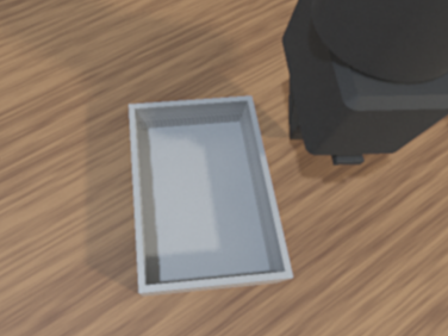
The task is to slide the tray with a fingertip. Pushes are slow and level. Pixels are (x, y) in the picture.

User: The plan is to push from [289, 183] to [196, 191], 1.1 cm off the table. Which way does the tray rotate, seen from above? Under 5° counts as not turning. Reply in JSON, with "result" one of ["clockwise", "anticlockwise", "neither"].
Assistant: {"result": "neither"}
